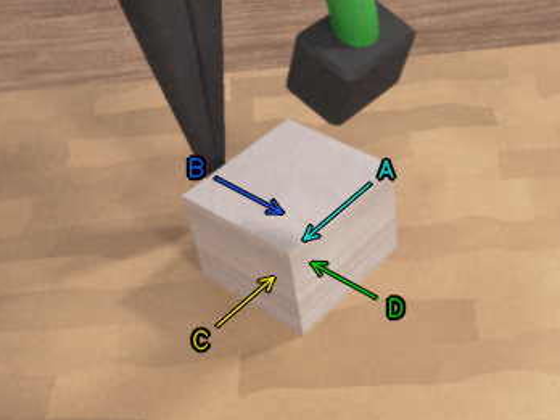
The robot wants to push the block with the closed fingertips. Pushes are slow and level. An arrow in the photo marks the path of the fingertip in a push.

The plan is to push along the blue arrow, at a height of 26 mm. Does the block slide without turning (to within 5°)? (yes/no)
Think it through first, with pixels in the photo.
The push goes from (216, 178) to (281, 212).
In the photo, it goes mostly right.
The center of mass is at (295, 223). Projected to the push's height, it's at (294, 217).
The push's line passes through the center of mass.
Pushing right, through the center of mass, slides it with almost no turn.
Answer: yes
